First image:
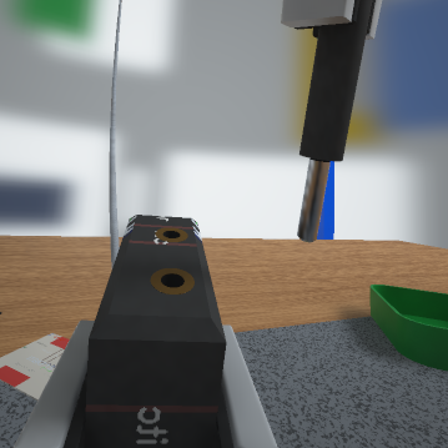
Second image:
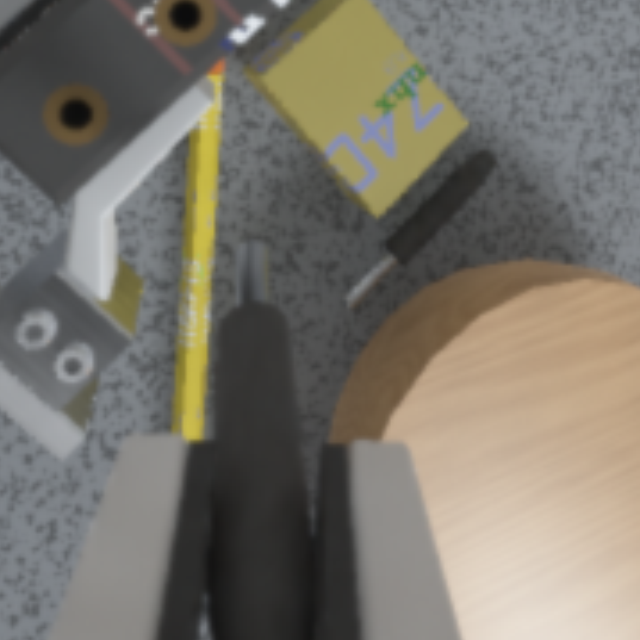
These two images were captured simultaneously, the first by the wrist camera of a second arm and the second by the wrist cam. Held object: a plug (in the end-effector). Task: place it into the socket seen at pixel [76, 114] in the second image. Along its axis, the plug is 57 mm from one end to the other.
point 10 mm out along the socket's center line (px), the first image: [177, 231]
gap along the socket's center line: 7.3 mm
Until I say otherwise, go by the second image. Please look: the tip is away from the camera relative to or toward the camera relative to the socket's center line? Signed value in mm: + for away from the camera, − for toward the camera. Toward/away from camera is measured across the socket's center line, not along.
11.8
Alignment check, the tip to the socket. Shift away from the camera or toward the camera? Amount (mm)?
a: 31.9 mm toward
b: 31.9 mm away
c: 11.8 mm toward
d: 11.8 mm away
c
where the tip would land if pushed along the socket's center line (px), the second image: [250, 225]
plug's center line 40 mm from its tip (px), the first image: [339, 44]
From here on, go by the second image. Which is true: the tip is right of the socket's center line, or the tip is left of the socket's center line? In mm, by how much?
right, 26.2 mm
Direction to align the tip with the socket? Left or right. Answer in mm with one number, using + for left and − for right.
26.2
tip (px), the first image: [306, 239]
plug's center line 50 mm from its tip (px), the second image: [262, 604]
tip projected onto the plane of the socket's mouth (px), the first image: [300, 270]
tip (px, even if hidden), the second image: [251, 252]
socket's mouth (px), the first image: [172, 280]
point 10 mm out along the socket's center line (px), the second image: [60, 143]
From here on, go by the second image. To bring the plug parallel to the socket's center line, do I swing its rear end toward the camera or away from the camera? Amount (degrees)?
0.0°
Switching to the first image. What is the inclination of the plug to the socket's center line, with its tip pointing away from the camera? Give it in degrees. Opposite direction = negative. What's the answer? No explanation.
0.0
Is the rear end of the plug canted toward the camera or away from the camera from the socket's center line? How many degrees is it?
0.0°
